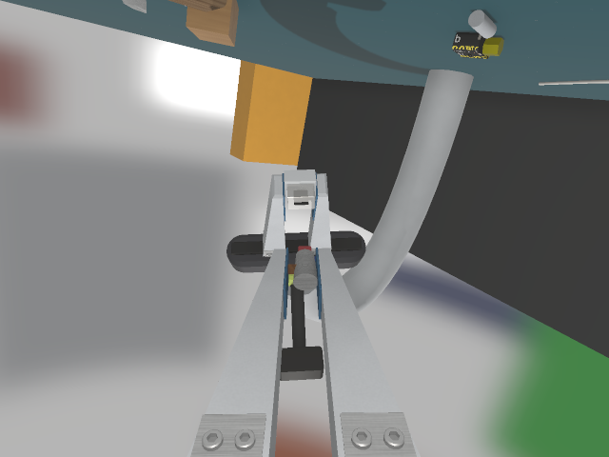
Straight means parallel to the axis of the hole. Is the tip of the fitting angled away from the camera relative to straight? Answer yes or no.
yes
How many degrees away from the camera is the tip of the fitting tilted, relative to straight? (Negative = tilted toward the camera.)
23.3°
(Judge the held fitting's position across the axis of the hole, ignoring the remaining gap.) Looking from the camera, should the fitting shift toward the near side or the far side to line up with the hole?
Near side
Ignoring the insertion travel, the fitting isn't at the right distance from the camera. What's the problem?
It's too far from the camera.
